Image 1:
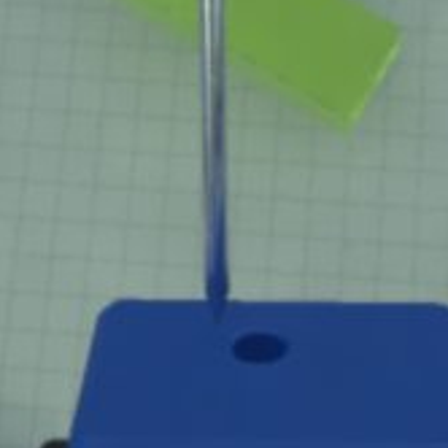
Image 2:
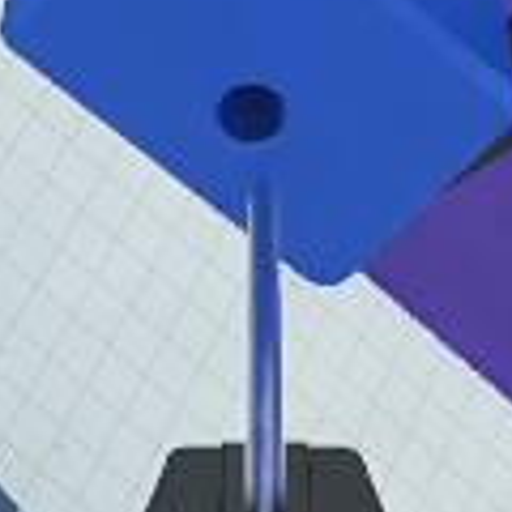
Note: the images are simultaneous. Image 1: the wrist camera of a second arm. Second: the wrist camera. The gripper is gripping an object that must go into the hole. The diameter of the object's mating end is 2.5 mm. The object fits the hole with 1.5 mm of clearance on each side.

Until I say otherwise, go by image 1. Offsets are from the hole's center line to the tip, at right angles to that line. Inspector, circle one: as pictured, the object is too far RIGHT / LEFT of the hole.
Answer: Left
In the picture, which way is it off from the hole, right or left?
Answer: left
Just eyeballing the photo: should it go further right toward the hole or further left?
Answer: It should go further right.
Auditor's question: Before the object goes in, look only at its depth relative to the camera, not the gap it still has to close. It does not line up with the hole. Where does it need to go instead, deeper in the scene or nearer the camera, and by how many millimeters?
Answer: Nearer the camera, 3.5 mm
